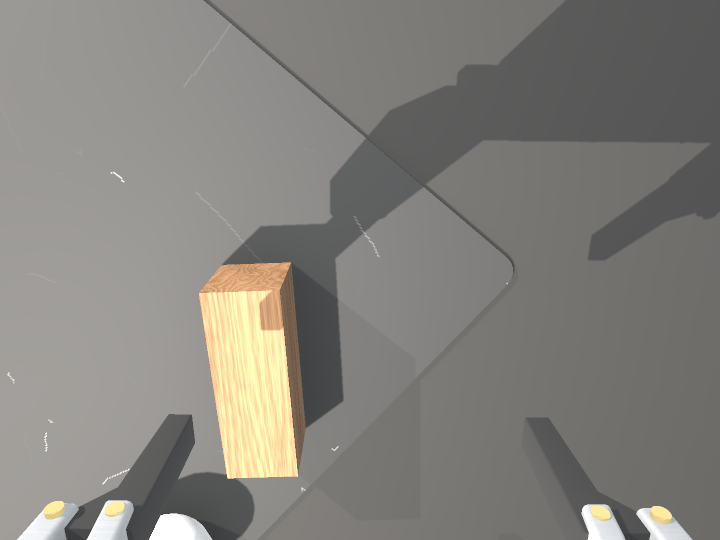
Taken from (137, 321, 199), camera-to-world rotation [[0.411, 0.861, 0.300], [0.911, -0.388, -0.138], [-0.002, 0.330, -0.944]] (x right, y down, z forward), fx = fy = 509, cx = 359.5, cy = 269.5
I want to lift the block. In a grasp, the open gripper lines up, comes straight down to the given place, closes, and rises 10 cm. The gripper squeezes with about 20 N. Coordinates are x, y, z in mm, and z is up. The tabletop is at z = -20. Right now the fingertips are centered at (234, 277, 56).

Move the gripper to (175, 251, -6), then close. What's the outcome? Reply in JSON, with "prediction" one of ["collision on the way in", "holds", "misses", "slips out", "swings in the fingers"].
{"prediction": "misses"}

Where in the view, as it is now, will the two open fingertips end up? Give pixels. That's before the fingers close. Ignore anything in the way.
(116, 250) and (376, 252)

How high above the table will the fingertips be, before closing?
14 mm
